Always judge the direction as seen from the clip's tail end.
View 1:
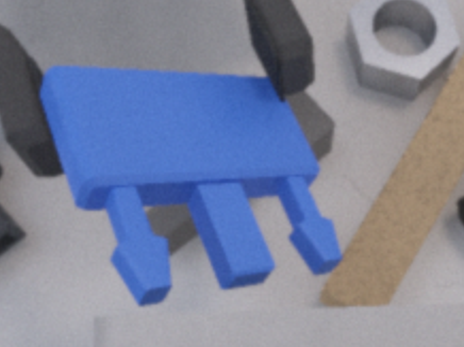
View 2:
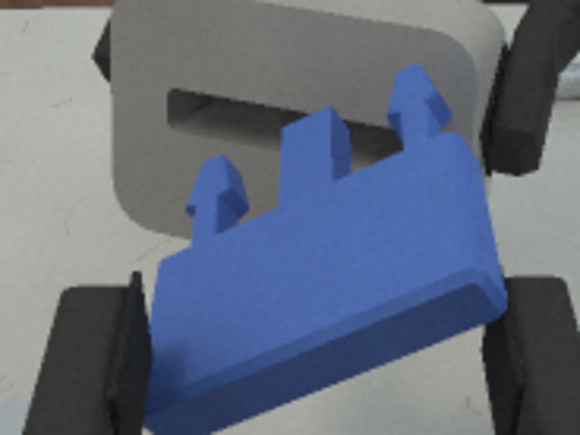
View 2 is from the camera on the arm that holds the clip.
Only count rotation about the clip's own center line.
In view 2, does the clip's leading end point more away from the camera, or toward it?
Away
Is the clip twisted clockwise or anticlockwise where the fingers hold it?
Anticlockwise
